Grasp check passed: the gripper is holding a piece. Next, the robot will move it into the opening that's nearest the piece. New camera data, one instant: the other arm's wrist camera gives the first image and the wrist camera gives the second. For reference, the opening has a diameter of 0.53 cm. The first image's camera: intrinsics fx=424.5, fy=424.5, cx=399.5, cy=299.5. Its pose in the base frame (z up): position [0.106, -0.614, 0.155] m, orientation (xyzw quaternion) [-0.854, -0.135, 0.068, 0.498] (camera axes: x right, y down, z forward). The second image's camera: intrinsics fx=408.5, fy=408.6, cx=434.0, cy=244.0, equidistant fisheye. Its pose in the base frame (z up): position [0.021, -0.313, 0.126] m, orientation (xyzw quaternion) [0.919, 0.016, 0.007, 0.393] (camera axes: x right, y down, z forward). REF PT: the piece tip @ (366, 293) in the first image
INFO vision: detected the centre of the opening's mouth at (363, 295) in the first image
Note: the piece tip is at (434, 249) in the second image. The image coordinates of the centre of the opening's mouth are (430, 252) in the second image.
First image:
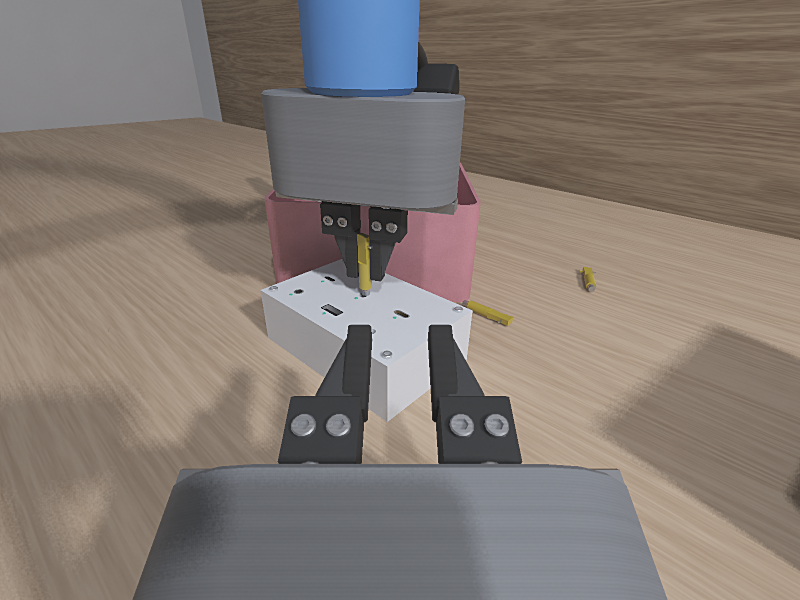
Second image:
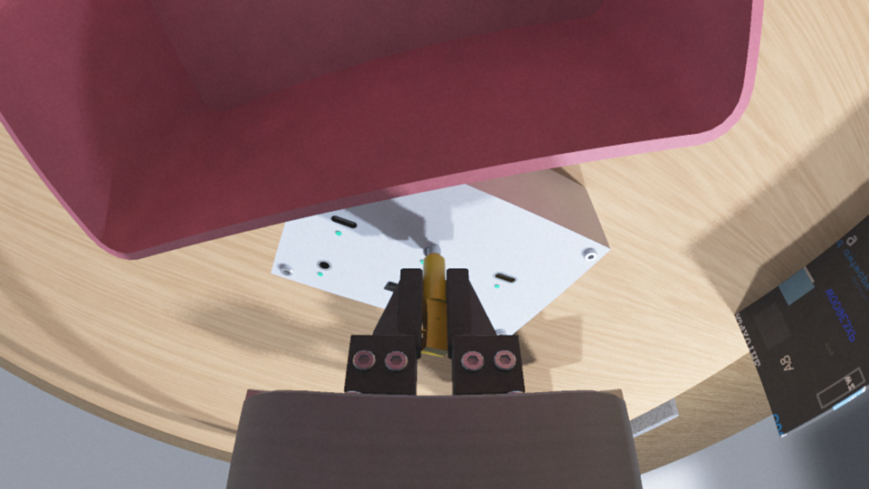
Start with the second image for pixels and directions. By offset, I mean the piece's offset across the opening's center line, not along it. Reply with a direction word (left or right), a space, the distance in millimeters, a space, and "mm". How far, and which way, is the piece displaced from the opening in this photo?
right 1.3 mm

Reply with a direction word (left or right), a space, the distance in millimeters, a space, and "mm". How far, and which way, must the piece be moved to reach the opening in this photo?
left 1.3 mm

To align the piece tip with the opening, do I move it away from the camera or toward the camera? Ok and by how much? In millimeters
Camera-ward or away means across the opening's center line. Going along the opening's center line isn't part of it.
1.5 mm away

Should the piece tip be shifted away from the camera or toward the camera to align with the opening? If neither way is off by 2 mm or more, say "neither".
neither

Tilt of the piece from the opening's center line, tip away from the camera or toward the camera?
Toward

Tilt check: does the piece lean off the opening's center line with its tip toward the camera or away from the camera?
Toward

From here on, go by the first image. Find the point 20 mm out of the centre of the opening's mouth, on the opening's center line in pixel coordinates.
(362, 263)

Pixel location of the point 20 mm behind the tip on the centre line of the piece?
(364, 263)

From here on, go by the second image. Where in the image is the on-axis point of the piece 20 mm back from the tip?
(434, 300)

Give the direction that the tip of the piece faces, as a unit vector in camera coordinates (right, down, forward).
[-0.01, -0.76, 0.65]

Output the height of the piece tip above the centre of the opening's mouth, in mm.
0.3

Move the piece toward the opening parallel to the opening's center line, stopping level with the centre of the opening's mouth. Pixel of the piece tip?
(434, 248)

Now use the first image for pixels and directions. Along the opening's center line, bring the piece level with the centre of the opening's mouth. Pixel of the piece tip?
(366, 294)

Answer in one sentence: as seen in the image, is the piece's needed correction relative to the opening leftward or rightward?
Its needed correction is leftward.

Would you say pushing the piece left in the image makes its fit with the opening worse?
No
